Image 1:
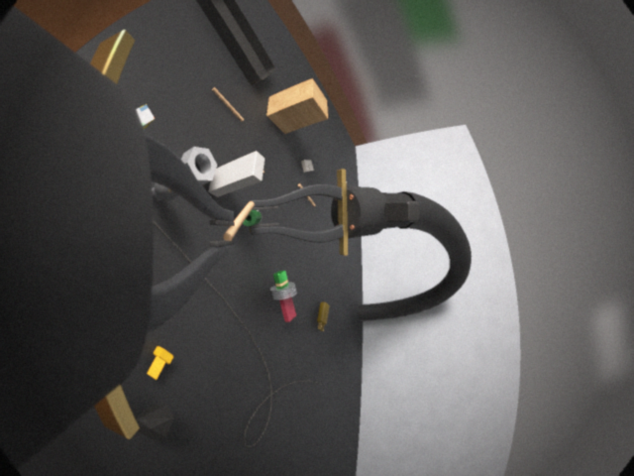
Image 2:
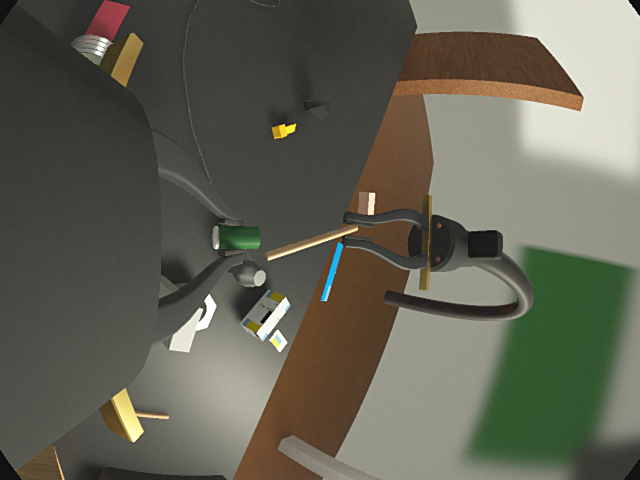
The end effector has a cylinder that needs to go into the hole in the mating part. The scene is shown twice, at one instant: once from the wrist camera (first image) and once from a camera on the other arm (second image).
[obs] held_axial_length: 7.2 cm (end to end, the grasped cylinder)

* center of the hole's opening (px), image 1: (248, 218)
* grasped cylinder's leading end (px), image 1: (251, 204)
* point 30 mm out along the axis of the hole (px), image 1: (238, 220)
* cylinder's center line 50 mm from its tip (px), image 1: (236, 224)
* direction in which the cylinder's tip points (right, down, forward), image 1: [-0.08, -0.38, 0.92]
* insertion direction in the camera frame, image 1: [-0.04, -0.12, 0.99]
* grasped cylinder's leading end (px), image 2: (266, 256)
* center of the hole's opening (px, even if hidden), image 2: (257, 237)
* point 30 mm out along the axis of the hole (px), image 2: (299, 237)
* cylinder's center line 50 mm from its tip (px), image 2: (332, 234)
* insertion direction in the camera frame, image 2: [-0.85, 0.00, -0.53]
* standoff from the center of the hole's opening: 4.7 mm
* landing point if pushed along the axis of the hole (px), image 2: (259, 256)
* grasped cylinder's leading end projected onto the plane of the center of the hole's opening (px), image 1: (252, 204)
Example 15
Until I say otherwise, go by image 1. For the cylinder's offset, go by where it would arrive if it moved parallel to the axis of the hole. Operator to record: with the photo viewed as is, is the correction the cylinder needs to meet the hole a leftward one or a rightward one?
Leftward
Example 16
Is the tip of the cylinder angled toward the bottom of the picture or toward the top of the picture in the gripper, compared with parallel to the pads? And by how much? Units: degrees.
up, 22 degrees
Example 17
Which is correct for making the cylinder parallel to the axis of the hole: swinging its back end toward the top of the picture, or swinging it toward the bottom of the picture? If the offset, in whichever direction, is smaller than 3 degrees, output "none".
up
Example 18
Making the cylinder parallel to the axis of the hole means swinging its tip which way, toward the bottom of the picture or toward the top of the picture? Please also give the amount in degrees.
down, 16 degrees
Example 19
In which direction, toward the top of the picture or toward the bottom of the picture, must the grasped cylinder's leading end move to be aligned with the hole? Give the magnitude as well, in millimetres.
down, 12.0 mm
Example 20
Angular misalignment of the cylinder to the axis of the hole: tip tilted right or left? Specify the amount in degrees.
left, 2 degrees
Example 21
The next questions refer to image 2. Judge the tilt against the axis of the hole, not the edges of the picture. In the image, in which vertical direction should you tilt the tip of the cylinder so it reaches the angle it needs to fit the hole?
Up
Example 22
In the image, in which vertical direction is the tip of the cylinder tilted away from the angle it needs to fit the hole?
Down
